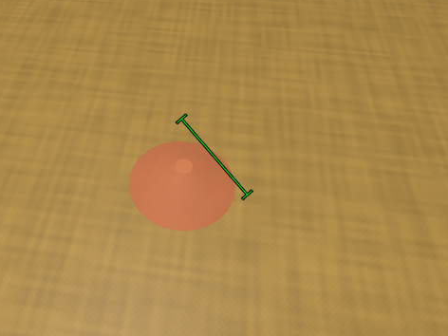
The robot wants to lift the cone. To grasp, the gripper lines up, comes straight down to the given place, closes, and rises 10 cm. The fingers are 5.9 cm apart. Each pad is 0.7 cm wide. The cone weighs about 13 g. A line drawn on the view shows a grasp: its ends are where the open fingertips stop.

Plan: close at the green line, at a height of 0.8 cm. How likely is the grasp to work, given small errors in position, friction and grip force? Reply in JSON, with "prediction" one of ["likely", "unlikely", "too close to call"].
{"prediction": "unlikely"}
